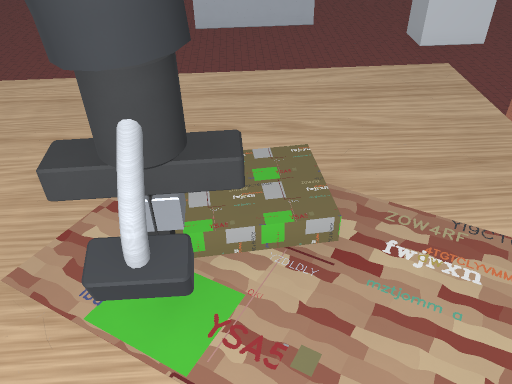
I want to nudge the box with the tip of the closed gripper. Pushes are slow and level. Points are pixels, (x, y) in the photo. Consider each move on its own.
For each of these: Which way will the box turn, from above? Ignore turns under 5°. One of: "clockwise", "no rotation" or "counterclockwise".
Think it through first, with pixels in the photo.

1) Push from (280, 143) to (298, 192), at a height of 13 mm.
Center of mass: (248, 195)
Looking along the push, its line passes 53 mm left of the center of mass.
Pushing on the left turns it clockwise.
Answer: clockwise

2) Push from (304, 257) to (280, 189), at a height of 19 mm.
Center of mass: (248, 195)
Looking along the push, its line passes 33 mm right of the center of mass.
Pushing on the right turns it counterclockwise.
Answer: counterclockwise

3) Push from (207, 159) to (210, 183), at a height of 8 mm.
Center of mass: (248, 195)
Looking along the push, its line passes 37 mm right of the center of mass.
Pushing on the right turns it counterclockwise.
Answer: counterclockwise
